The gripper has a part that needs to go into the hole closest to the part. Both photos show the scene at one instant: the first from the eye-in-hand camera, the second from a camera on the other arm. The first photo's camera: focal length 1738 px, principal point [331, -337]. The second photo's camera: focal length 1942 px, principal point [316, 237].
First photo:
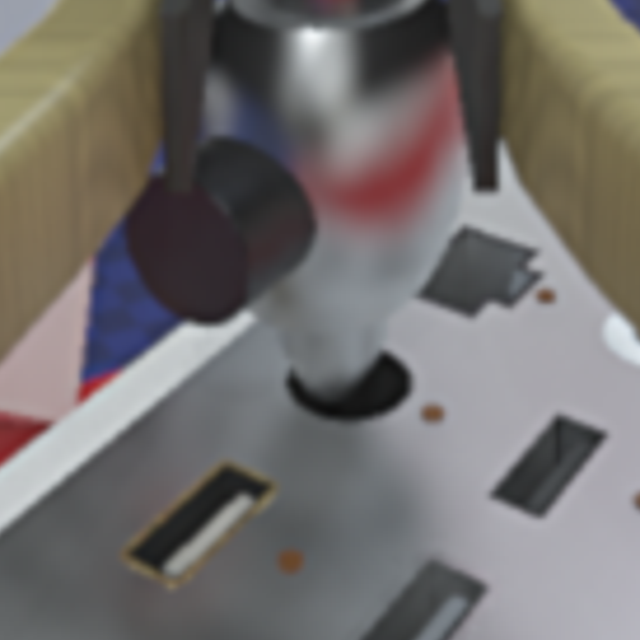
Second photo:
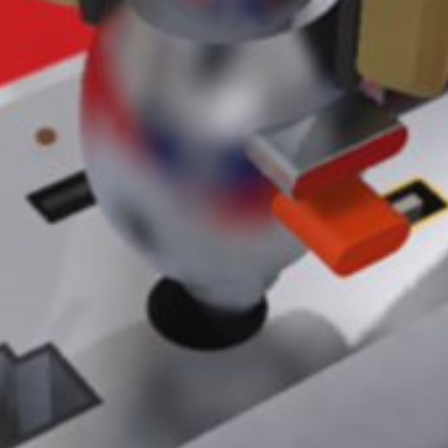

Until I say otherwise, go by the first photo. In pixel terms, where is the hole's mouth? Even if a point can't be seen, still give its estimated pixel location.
[349, 381]
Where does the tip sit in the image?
[331, 385]
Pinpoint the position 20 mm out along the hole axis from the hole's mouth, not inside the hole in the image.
[350, 168]
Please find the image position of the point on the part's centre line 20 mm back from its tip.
[331, 171]
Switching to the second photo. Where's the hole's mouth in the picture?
[207, 306]
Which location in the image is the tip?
[227, 303]
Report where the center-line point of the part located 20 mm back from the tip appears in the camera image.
[231, 137]
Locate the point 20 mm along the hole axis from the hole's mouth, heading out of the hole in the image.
[210, 140]
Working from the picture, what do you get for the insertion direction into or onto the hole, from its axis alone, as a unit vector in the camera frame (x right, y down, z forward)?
[-0.05, 0.71, 0.70]
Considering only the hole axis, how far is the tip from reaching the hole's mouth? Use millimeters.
0 mm
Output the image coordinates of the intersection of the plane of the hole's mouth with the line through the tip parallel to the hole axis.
[227, 304]
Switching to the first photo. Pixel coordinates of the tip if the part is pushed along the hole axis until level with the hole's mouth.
[331, 387]
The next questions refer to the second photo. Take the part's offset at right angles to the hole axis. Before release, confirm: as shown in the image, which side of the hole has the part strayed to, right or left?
Right
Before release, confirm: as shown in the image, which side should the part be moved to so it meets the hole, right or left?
Left
